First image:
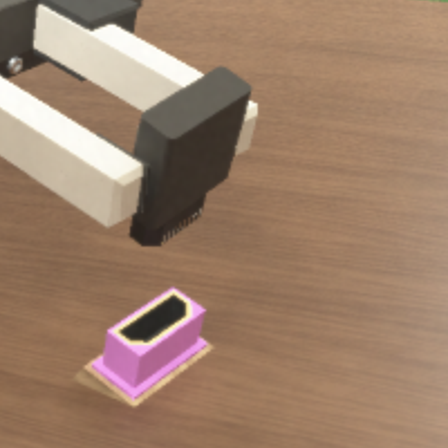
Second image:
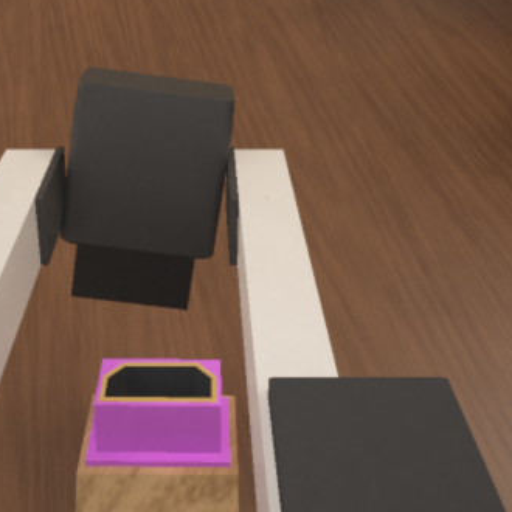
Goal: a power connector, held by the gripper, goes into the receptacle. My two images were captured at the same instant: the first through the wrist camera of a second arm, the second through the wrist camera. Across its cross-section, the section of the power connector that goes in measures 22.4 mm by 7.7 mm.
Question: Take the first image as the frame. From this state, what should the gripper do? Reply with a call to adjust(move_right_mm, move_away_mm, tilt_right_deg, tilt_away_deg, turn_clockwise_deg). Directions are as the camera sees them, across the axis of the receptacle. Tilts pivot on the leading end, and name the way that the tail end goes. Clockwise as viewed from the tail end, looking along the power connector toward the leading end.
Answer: adjust(2.0, -7.0, -1, 10, 1)

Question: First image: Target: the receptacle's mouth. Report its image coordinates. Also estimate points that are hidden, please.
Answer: (157, 320)

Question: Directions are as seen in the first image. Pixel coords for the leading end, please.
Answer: (169, 223)

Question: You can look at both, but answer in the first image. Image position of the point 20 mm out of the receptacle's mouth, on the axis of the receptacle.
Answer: (168, 265)

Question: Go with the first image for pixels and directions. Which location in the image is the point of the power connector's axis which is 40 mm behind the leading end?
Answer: (195, 110)

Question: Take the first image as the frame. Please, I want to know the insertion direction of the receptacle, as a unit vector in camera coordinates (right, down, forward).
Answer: [-0.29, 0.64, 0.71]

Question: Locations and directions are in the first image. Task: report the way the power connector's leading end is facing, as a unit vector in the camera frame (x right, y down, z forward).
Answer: [-0.30, 0.50, 0.81]

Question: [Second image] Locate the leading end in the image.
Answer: (131, 292)

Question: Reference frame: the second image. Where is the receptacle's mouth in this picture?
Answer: (159, 381)

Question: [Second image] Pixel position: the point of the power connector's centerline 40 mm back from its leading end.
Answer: (156, 98)

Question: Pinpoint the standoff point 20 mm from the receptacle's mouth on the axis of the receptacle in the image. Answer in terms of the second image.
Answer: (157, 305)

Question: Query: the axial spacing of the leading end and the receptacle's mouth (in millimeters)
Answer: 27.9 mm

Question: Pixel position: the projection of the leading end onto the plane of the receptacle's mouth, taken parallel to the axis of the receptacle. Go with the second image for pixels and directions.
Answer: (135, 403)

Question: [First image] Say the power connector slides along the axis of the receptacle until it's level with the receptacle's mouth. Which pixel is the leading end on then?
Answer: (153, 301)

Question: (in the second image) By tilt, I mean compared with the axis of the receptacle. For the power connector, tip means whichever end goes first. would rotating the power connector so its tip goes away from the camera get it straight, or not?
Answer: yes

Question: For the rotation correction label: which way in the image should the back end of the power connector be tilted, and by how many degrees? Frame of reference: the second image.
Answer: Left, 8°

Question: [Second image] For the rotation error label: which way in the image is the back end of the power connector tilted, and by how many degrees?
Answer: Right, 8°
